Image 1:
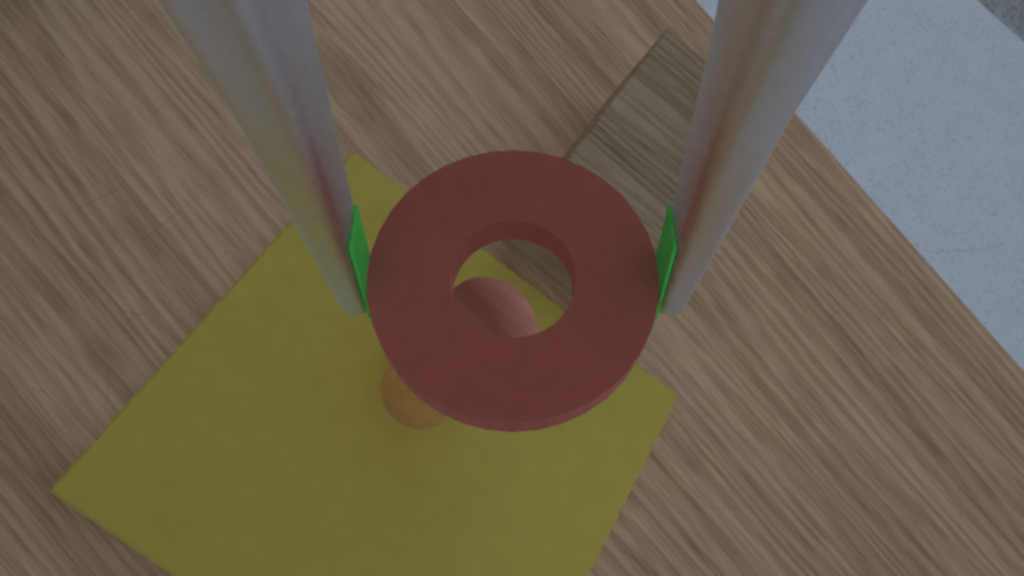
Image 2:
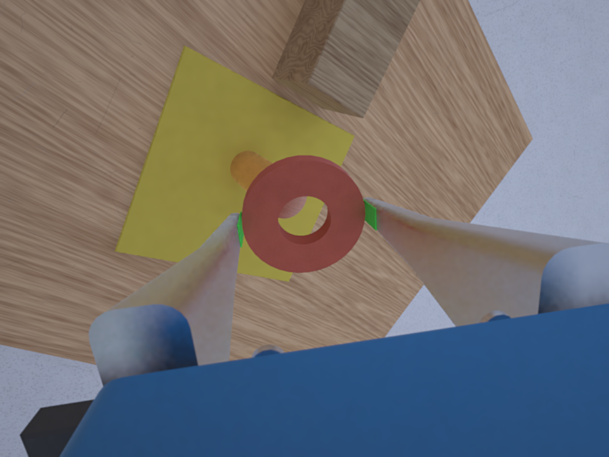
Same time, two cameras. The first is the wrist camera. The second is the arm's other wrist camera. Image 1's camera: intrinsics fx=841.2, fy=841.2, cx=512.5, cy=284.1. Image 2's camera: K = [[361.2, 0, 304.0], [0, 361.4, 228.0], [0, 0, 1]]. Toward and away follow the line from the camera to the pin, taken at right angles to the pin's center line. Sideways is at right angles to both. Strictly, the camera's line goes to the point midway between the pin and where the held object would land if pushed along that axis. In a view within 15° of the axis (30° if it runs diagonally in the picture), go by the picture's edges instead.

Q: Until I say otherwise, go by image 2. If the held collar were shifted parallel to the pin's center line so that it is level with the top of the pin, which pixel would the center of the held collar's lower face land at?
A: (284, 199)
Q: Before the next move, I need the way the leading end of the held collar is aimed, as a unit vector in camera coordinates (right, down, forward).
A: [-0.13, -0.46, 0.88]
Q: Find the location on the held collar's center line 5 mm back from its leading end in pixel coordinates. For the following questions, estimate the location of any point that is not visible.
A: (303, 217)
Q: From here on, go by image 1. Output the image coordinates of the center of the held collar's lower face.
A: (512, 294)
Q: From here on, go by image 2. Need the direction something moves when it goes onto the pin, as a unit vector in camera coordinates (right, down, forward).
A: [-0.47, -0.39, 0.79]
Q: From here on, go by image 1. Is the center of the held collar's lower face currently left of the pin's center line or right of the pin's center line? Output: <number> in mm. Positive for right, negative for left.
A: -2.0
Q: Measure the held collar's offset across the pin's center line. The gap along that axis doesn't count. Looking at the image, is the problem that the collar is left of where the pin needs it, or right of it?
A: It's left of it.
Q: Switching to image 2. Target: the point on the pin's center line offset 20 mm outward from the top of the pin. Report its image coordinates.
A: (306, 211)
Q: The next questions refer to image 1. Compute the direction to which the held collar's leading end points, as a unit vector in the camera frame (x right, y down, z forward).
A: [0.00, 0.37, 0.93]
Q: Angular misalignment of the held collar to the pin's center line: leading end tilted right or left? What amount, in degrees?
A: 21° right
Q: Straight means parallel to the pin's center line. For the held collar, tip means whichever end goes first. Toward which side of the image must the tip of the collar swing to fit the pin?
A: Left
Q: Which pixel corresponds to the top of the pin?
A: (489, 324)
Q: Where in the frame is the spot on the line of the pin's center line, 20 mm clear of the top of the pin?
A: (522, 294)
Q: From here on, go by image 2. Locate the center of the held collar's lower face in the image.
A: (302, 212)
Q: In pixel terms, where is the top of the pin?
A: (287, 198)
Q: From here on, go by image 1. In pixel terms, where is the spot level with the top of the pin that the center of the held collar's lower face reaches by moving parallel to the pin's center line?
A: (481, 324)
